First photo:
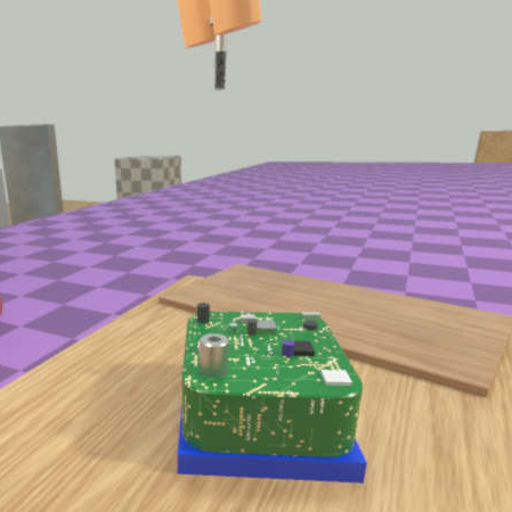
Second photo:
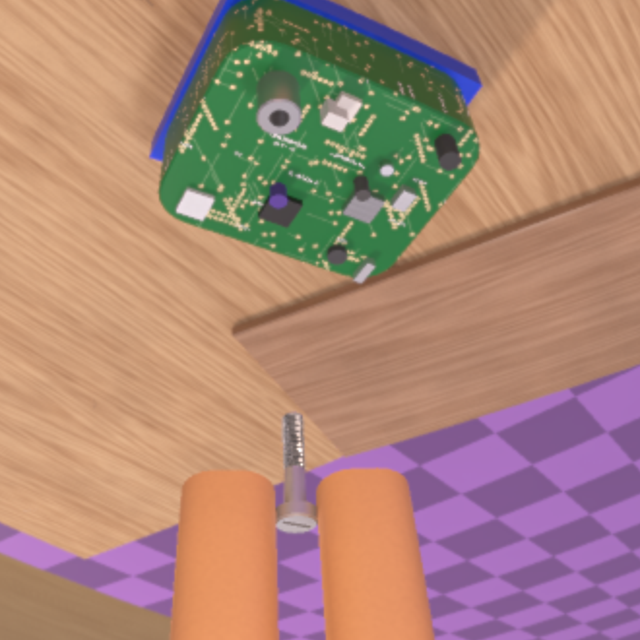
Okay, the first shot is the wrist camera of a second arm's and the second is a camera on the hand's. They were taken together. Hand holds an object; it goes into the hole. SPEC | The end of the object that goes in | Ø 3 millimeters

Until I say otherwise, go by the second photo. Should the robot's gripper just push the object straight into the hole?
Yes. It's lined up and straight, so guide it straight in.
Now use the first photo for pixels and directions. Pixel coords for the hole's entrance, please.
[214, 339]
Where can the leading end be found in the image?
[219, 89]
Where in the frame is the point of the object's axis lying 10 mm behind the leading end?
[220, 45]
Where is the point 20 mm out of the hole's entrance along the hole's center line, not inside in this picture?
[215, 278]
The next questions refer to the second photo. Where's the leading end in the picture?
[292, 417]
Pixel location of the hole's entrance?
[279, 118]
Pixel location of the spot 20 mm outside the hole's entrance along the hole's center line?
[282, 181]
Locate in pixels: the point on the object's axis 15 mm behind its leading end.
[296, 514]
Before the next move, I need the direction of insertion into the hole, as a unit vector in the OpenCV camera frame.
[0.00, -0.76, 0.65]
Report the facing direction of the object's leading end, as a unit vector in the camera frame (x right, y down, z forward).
[0.00, -0.77, 0.64]
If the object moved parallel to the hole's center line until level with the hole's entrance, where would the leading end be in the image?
[279, 119]
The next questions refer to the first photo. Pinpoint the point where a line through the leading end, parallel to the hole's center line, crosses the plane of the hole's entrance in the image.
[214, 339]
